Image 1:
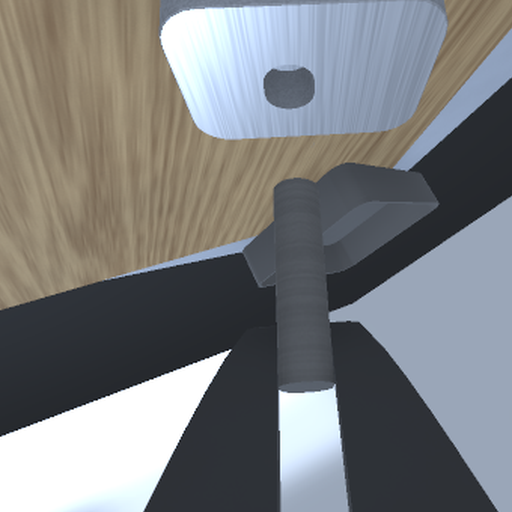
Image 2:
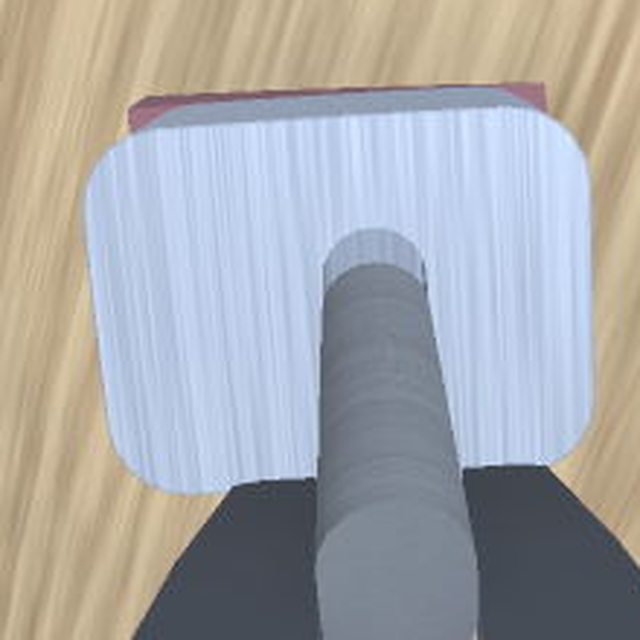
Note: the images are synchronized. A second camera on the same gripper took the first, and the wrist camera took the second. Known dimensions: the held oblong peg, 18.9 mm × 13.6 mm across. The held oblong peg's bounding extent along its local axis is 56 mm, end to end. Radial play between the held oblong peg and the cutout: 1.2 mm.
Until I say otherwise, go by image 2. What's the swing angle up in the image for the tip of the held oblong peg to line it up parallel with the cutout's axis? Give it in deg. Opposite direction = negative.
-8
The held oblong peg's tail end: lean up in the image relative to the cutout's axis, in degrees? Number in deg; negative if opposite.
-8
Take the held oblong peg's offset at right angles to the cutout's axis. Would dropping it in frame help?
Yes
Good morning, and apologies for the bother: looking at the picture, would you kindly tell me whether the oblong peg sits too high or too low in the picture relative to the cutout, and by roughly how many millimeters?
Too high, by 3.8 mm
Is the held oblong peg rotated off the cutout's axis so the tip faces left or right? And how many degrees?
left, 1 degree
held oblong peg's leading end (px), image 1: [296, 196]
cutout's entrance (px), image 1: [289, 88]
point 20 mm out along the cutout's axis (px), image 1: [292, 143]
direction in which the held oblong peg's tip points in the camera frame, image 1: [-0.07, -0.91, 0.42]
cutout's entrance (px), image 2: [375, 295]
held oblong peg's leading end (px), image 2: [377, 332]
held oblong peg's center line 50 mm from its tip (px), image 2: [395, 555]
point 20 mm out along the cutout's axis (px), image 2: [377, 329]
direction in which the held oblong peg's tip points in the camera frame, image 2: [-0.07, -0.36, 0.93]
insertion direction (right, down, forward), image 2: [-0.05, -0.23, 0.97]
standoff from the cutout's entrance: 35.6 mm
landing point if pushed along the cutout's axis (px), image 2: [373, 271]
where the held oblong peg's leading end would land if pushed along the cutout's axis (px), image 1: [289, 96]
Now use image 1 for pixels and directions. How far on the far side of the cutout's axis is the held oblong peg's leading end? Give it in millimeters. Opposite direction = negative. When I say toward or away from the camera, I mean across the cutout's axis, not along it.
3.8
